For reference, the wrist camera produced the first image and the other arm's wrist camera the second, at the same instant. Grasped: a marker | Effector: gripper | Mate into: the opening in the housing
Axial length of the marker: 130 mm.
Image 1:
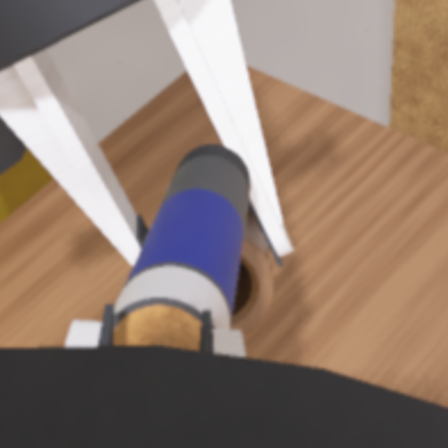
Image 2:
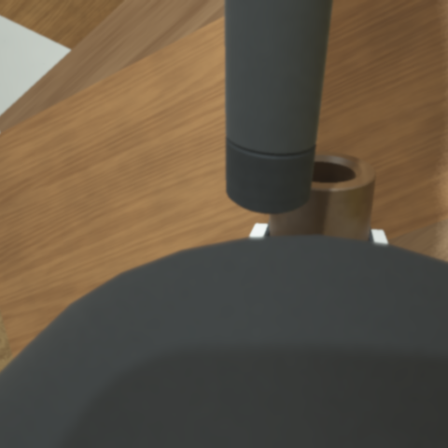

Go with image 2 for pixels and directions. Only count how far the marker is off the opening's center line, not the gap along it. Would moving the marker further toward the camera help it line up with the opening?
No

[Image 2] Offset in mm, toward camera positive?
23.6 mm

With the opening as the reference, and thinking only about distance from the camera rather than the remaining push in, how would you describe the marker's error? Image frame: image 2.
Closer to the camera than the target

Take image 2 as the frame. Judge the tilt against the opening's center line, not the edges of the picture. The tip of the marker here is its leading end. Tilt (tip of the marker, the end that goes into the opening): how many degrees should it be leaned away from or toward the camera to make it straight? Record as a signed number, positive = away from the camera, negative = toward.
-4.8°

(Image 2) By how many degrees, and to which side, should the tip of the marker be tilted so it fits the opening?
3.7° to the right

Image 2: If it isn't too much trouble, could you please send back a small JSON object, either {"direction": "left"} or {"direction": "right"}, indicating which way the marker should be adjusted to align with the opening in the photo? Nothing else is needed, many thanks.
{"direction": "right"}
